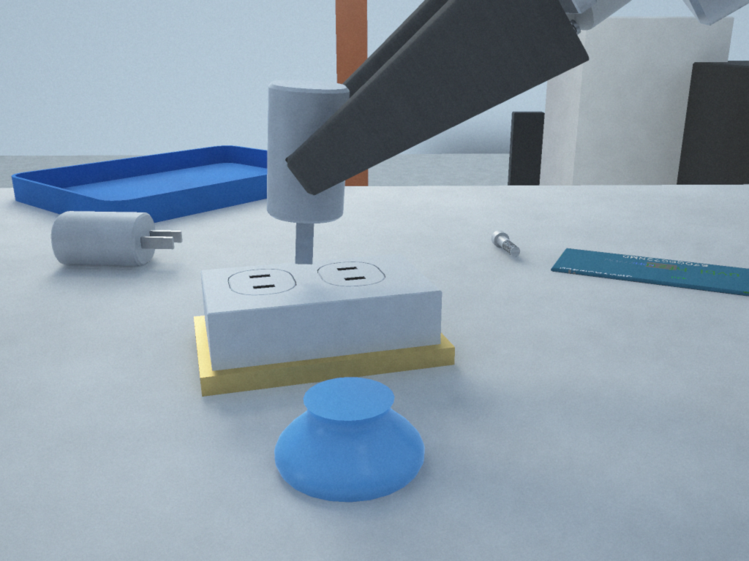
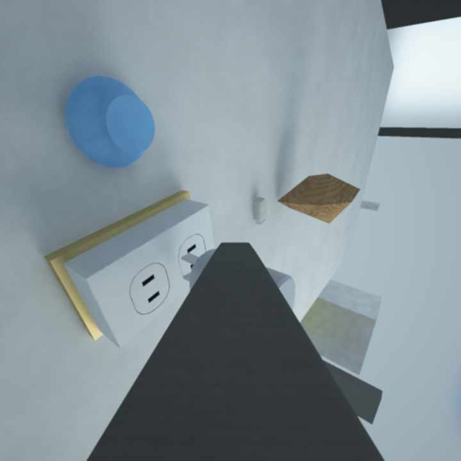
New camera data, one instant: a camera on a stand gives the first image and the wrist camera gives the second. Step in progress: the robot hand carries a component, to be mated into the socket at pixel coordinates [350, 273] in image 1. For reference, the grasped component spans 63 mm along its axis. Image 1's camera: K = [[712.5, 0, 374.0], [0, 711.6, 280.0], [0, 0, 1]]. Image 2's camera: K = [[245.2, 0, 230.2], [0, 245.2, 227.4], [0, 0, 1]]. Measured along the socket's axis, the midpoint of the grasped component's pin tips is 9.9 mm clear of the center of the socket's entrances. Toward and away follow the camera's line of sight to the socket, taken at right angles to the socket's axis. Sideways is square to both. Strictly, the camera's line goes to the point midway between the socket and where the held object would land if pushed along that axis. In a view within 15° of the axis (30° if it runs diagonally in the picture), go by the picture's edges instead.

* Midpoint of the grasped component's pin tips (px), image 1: (303,258)
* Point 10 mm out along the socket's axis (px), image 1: (350,248)
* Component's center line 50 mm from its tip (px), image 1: (307,122)
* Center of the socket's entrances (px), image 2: (151,288)
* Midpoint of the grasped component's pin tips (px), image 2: (185,265)
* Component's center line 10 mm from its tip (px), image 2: (197,271)
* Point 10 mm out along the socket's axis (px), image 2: (162,295)
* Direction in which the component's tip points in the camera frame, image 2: [-0.77, -0.22, 0.60]
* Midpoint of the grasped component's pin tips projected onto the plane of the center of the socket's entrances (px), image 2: (174,260)
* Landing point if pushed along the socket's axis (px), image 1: (304,283)

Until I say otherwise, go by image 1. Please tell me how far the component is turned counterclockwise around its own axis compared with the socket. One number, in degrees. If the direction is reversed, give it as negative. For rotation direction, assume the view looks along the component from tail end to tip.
-10

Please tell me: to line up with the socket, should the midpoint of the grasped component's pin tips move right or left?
Right

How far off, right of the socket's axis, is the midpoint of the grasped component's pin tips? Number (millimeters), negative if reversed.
-18

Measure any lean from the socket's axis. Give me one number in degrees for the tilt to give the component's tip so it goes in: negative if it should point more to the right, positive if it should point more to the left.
-4°

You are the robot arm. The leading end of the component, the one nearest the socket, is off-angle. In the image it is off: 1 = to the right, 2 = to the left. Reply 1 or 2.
2

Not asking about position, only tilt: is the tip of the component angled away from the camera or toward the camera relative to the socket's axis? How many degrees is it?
Away, 2 deg

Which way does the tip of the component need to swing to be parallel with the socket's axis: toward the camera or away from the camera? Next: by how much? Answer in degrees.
Toward, 2 deg

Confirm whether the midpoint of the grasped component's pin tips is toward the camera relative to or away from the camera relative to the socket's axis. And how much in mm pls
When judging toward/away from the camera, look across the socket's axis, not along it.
Toward, 11 mm

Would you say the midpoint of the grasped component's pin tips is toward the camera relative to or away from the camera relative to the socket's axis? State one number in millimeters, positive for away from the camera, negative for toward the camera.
-11
